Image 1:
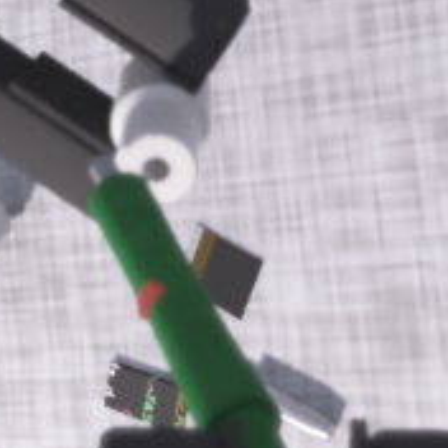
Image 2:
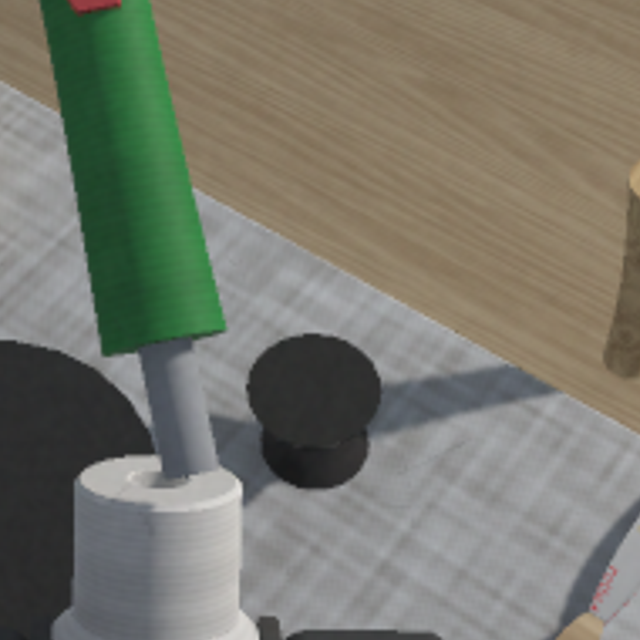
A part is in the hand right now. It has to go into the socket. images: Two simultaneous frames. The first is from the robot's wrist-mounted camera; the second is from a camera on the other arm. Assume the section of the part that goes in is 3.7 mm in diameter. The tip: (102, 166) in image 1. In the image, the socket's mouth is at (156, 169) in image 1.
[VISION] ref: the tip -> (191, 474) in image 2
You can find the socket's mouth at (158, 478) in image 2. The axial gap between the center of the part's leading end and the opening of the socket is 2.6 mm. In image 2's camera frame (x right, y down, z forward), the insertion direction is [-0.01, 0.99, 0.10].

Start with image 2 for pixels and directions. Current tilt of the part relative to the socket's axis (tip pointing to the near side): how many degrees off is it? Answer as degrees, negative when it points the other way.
16.7

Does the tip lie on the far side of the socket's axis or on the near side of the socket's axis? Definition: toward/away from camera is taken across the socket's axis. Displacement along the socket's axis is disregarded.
near side

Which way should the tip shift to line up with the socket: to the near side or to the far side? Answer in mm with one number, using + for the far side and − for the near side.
7.2

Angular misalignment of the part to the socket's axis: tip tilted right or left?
right

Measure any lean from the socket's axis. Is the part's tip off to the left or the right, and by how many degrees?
The right, 12.9°
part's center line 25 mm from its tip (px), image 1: (157, 270)
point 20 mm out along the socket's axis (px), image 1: (147, 258)
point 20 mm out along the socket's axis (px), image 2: (163, 195)
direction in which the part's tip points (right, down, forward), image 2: [0.19, 0.96, -0.19]
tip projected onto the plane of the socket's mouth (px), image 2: (191, 514)
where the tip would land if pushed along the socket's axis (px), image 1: (104, 155)

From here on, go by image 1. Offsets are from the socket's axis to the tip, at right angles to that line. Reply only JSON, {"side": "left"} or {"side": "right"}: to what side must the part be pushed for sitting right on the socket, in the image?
{"side": "right"}

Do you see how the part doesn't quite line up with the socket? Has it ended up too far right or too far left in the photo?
It's ended up too far left.
